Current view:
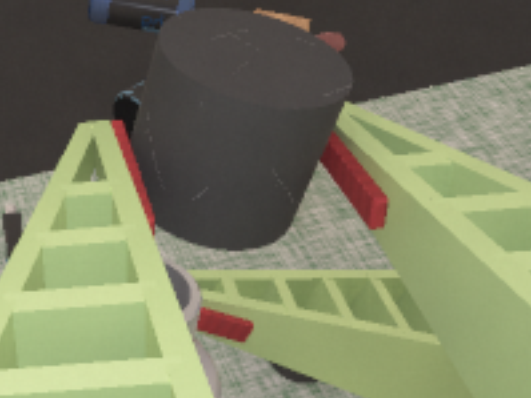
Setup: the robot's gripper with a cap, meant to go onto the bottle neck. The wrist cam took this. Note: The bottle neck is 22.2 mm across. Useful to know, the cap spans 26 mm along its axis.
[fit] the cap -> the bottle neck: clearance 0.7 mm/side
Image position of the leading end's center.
[206, 191]

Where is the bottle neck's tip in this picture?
[139, 285]

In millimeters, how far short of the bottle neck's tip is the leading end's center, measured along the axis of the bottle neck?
22.2 mm

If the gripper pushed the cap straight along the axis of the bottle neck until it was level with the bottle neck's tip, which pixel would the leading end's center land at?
[183, 298]

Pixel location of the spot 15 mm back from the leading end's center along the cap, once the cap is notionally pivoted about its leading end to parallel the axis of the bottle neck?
[223, 109]

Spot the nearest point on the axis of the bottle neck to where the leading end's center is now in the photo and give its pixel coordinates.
[157, 179]

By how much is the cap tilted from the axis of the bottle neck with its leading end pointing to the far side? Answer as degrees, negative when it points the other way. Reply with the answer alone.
6

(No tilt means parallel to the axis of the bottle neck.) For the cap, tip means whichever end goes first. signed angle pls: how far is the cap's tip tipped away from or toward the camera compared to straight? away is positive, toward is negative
+6°

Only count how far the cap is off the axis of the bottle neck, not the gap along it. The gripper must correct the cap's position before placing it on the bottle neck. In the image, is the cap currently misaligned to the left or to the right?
To the right

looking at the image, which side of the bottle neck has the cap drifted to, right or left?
right

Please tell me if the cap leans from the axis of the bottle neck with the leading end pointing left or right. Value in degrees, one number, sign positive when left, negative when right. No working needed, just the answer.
6

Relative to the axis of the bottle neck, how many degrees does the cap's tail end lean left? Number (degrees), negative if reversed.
-6

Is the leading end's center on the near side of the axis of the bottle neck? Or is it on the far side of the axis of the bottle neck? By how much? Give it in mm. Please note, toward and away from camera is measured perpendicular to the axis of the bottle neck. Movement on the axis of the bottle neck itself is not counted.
0.9 mm to the near side
